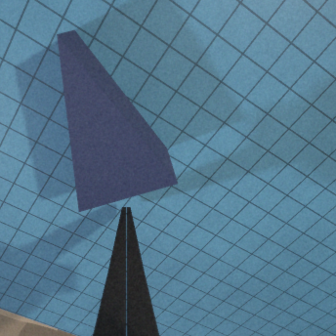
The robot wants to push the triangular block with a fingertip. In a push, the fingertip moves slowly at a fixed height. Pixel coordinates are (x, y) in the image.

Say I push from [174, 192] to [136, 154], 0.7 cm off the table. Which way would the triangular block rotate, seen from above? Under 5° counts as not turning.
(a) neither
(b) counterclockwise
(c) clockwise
a
